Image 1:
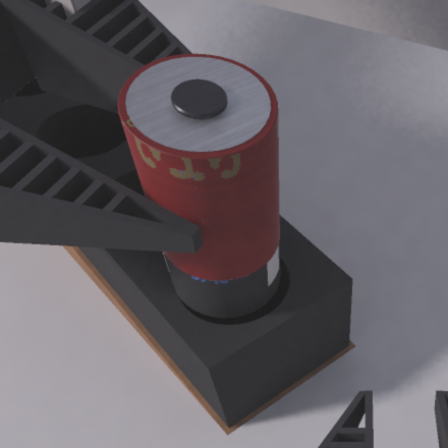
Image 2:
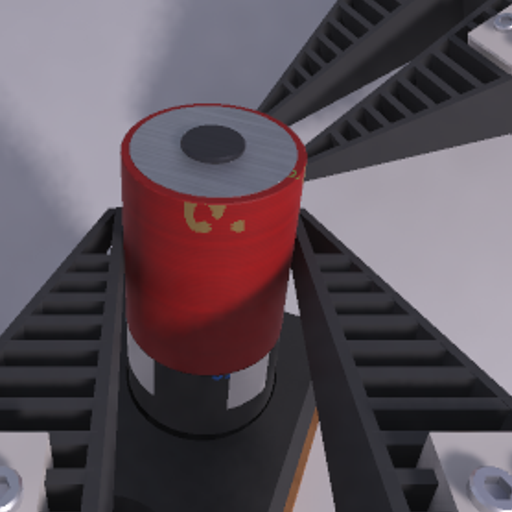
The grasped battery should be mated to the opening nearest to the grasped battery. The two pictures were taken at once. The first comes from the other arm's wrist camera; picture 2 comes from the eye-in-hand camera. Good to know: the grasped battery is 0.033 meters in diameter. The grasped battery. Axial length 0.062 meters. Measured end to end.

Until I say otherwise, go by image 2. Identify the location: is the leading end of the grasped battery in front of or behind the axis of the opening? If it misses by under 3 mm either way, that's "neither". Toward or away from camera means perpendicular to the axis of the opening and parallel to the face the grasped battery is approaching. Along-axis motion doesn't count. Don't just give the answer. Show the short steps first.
Image 2: tip at x=200, y=372, opening at x=200, y=368
Image 1: tip at x=227, y=273, opening at x=234, y=281
Let g be the gap along the axis, d the offset away from image 2's camera, and s the offset to the right in image 2
s ≈ 0.0 mm
In image 2 it looks -0.7 mm out along the axis: 0.54 g + 0.84 d = -0.7
In image 1 it looks 2.5 mm out along the axis: 0.68 g - 0.47 d - 0.56 s = 2.5
Solving: g = 2.1 mm, d = -2.2 mm
=> neither

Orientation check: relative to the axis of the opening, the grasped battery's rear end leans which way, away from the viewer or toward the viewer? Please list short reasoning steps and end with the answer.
If it were straight, the grasped battery would be seen about 32° from end-on
It's seen about 39° from end-on
Its rear end leans 39 - 32 = 7° away from the viewer, so its tip points toward the viewer
=> Away
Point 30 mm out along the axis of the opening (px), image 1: x=217, y=205
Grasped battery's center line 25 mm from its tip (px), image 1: x=218, y=218
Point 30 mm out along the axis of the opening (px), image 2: x=196, y=287
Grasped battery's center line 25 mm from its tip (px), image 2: x=204, y=293
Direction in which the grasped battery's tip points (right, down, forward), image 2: [0.00, 0.82, 0.57]
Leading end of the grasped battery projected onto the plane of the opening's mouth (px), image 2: x=200, y=377
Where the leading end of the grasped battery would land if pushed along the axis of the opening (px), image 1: x=228, y=278
